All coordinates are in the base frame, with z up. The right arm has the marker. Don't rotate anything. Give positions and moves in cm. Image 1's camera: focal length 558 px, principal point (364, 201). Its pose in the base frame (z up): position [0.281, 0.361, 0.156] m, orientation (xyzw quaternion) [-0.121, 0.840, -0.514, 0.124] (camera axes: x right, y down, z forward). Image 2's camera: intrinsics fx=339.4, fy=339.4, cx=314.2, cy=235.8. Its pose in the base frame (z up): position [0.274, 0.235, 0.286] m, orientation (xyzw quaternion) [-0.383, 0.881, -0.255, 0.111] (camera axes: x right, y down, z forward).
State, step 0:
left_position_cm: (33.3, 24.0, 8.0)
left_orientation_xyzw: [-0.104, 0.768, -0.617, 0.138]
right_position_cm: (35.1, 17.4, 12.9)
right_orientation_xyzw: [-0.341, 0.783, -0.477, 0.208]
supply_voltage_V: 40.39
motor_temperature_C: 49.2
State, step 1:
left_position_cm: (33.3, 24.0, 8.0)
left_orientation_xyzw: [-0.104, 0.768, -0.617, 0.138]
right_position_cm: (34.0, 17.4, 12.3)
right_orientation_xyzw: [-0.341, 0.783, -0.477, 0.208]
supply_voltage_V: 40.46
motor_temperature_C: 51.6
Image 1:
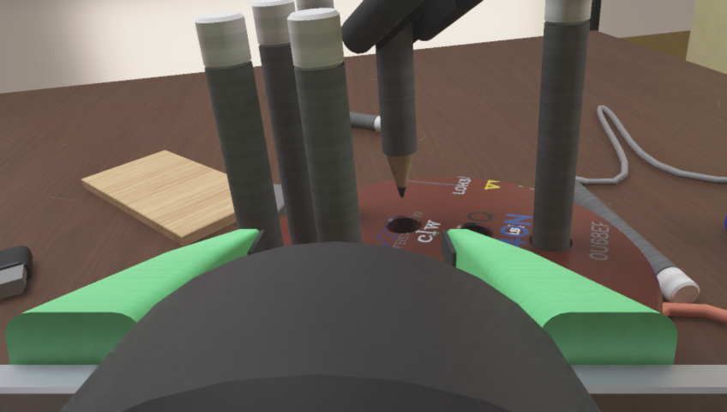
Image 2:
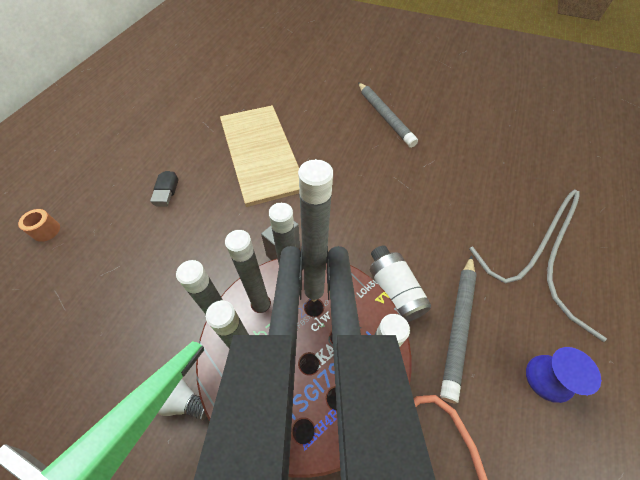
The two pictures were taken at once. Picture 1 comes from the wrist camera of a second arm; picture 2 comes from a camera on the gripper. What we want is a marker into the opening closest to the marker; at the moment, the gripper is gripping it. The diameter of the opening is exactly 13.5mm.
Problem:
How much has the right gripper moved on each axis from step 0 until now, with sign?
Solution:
(-1.1, 0.0, -0.6)
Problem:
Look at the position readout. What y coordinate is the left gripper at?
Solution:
24.0 cm
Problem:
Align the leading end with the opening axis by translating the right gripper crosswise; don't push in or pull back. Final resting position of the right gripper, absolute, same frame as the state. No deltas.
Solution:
(34.0, 17.4, 12.3)
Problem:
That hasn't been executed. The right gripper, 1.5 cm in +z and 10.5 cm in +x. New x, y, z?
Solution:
(44.5, 17.4, 13.8)
